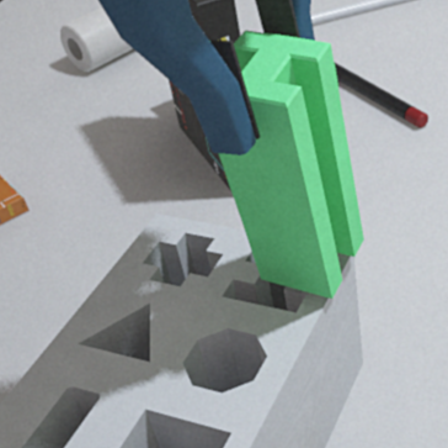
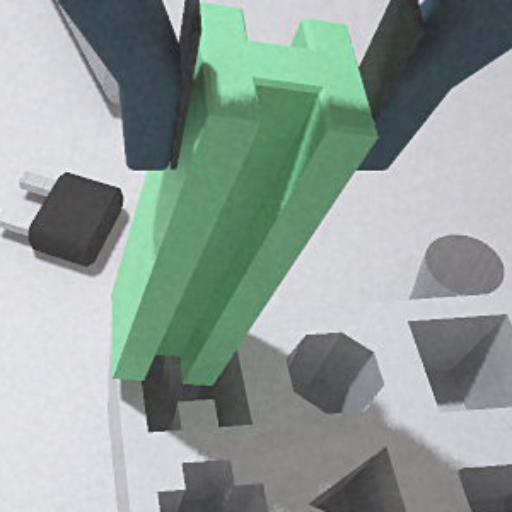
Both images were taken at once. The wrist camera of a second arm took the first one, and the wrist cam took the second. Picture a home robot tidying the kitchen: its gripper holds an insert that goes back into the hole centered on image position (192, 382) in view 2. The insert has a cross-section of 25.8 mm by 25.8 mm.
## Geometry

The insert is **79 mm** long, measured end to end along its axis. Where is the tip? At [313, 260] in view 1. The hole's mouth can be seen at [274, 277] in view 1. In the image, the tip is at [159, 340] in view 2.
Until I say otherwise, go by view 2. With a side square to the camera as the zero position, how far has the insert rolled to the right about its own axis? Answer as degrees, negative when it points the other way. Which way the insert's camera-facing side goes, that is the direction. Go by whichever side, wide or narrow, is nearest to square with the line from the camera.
23.0
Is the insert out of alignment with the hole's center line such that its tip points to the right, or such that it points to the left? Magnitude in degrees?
left, 8.7 deg
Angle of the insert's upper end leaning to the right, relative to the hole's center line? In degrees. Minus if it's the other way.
8.7
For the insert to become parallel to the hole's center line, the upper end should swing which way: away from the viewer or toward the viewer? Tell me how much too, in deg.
toward, 2.5 deg
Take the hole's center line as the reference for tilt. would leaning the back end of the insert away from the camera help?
no
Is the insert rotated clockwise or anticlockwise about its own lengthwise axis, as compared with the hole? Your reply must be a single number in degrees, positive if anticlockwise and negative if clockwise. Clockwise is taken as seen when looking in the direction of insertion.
-4.5
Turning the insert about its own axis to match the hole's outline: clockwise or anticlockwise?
anticlockwise
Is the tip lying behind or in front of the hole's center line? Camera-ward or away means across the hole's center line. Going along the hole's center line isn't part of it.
behind
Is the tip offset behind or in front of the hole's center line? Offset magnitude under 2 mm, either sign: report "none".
behind
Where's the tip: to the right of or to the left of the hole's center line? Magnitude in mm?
left, 10.6 mm
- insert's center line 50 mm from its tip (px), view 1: [285, 147]
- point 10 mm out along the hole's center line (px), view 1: [270, 254]
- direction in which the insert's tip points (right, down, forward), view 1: [0.14, 0.63, 0.76]
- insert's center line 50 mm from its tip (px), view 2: [222, 200]
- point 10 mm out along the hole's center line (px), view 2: [198, 362]
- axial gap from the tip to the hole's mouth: 3.7 mm
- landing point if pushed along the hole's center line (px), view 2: [158, 347]
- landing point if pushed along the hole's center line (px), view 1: [314, 268]
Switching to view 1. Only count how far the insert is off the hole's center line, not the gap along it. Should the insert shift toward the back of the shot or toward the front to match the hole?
Toward the front
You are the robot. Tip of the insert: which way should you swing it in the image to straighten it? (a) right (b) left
b
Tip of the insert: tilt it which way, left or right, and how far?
4.6° to the left
